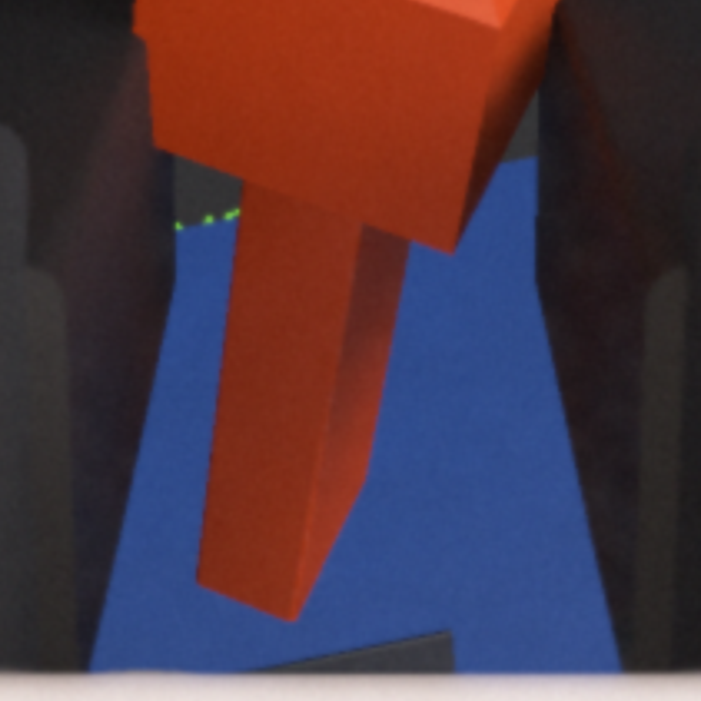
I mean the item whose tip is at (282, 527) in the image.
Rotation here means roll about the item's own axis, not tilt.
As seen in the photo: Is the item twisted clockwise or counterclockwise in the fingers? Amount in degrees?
Clockwise, 21°
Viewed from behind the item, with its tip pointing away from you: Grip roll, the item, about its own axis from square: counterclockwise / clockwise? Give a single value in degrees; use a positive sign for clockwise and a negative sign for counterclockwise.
21
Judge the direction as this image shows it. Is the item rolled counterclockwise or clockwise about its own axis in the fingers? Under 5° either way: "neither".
Clockwise
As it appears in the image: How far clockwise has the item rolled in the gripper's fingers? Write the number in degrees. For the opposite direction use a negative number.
21
